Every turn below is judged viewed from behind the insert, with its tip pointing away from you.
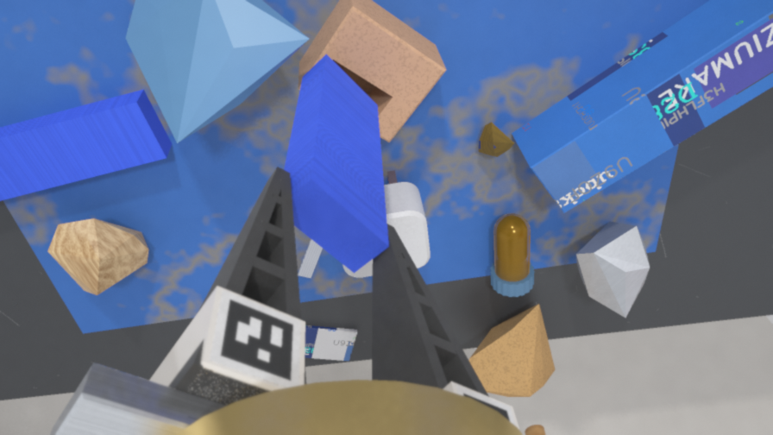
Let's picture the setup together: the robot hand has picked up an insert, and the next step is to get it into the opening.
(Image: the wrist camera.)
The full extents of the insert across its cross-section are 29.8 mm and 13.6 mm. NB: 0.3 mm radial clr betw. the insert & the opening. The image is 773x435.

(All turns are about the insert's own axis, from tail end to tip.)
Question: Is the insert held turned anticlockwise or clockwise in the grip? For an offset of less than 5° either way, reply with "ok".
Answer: clockwise
